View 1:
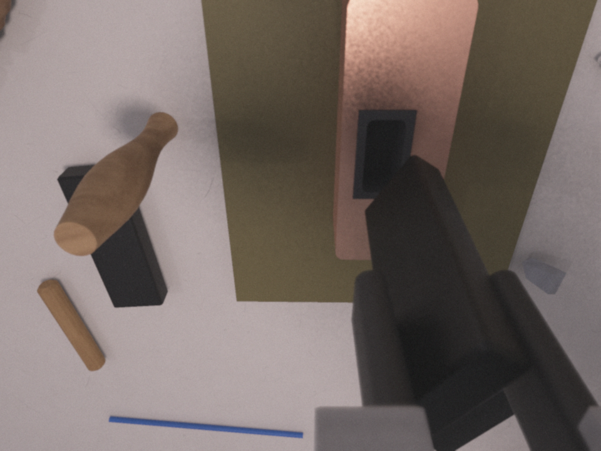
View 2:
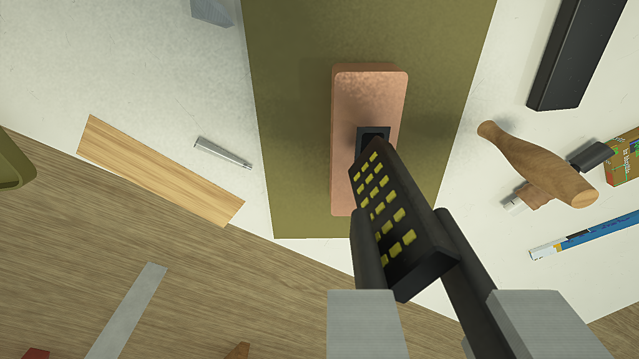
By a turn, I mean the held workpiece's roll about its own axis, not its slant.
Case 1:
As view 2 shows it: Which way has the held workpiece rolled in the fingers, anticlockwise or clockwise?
Clockwise

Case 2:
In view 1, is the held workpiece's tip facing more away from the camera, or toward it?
Away

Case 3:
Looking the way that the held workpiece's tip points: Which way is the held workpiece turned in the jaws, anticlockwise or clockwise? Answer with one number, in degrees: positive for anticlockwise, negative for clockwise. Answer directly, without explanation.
-32

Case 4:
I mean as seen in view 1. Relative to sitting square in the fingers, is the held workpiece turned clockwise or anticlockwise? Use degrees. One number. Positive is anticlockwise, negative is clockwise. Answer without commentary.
-32
